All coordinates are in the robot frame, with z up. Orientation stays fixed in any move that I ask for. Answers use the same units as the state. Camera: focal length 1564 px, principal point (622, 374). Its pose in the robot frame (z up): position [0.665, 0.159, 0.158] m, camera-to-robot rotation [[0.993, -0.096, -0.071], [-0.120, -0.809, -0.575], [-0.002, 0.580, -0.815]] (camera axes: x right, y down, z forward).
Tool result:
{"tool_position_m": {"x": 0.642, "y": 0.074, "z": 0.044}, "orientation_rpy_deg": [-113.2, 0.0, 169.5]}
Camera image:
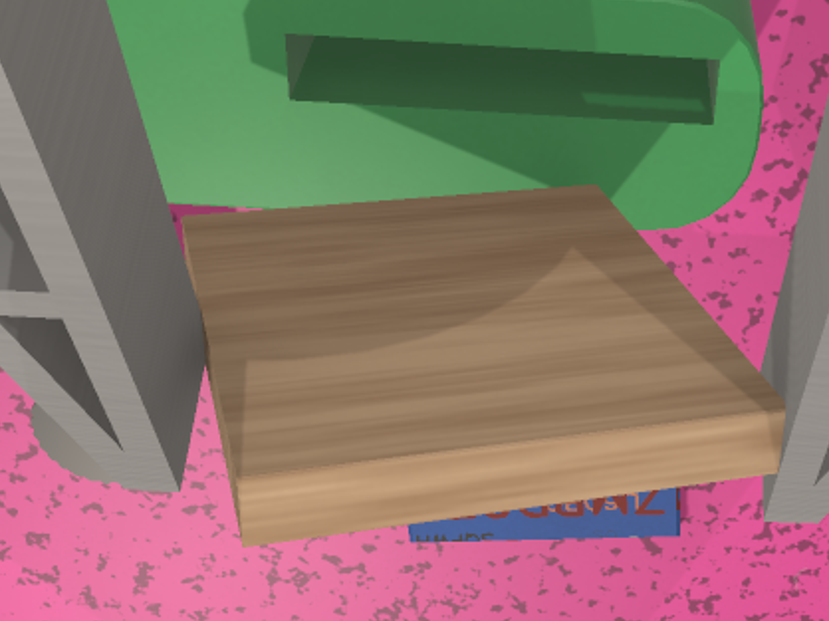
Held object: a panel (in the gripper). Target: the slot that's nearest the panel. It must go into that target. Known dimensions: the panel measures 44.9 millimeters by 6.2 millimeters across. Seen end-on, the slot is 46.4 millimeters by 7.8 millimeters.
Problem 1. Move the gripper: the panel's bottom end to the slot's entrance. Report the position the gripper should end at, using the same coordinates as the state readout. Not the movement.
{"x": 0.655, "y": 0.086, "z": 0.035}
